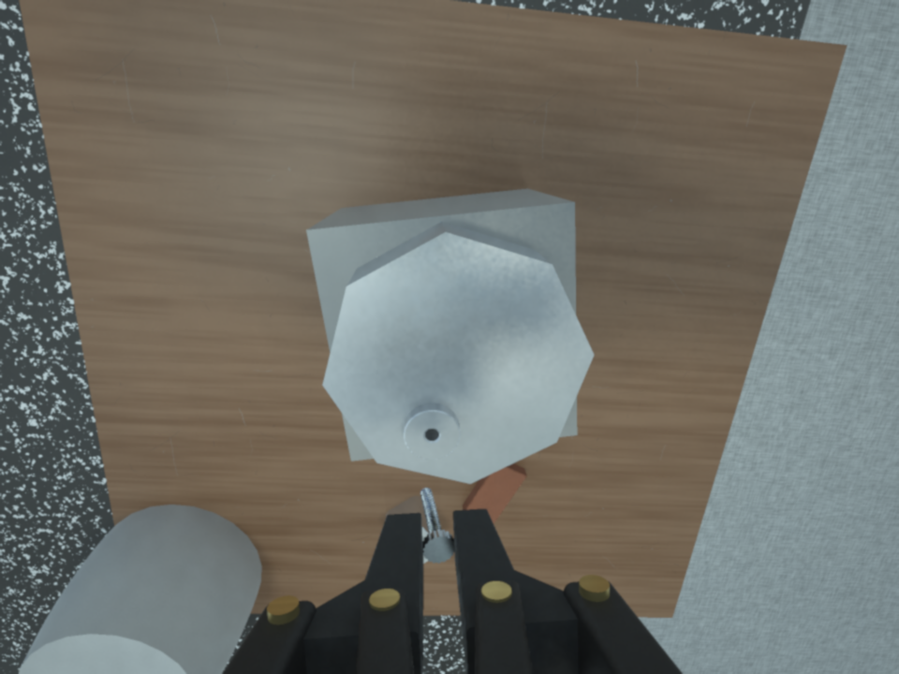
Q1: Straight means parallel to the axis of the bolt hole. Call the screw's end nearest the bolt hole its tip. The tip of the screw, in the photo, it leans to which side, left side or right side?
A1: left

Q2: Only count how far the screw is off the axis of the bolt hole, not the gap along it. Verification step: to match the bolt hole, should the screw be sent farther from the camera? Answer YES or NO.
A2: YES

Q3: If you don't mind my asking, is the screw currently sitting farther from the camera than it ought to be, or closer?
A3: closer

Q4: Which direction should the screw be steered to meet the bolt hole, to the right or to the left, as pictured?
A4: It should be steered to the right.

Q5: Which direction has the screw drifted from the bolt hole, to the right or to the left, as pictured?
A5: It has drifted to the left.
